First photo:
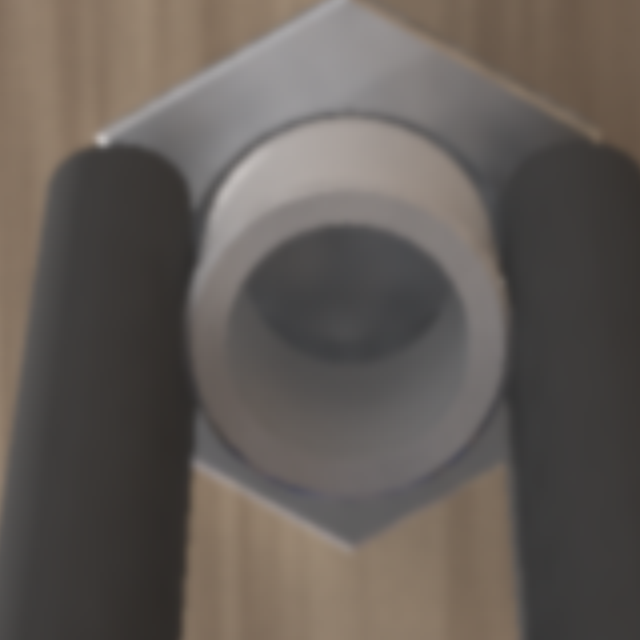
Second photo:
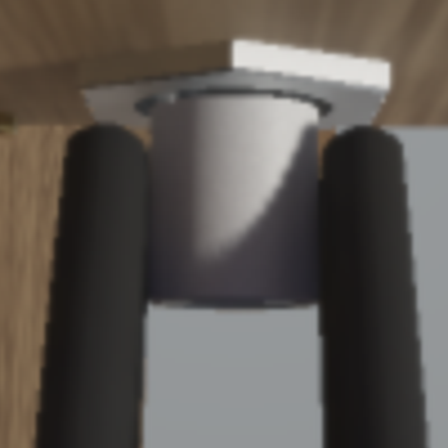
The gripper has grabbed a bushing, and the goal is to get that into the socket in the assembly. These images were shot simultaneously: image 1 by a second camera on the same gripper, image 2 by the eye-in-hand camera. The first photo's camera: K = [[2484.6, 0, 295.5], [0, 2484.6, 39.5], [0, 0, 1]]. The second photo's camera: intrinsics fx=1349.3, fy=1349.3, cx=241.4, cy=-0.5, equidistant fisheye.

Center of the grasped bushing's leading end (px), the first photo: (348, 260)
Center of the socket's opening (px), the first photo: (349, 277)
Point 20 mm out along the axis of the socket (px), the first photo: (349, 368)
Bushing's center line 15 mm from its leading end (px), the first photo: (348, 324)
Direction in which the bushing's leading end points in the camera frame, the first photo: [0.02, -0.13, 0.99]
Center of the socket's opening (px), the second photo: (233, 109)
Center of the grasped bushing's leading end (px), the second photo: (234, 112)
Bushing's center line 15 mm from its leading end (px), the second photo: (233, 265)
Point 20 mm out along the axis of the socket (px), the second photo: (231, 315)
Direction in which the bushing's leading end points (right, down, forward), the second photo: [0.00, -0.96, 0.28]
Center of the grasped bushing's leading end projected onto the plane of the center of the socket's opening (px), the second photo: (234, 111)
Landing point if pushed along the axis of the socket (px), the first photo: (348, 260)
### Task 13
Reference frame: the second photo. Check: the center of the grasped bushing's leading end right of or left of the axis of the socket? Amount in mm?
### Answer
Right, 0.1 mm
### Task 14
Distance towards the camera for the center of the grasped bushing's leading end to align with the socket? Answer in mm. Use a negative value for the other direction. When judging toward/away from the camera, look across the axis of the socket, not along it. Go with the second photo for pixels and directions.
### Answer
1.0
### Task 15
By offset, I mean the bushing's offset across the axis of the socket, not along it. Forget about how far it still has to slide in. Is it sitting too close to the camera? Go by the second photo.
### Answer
No
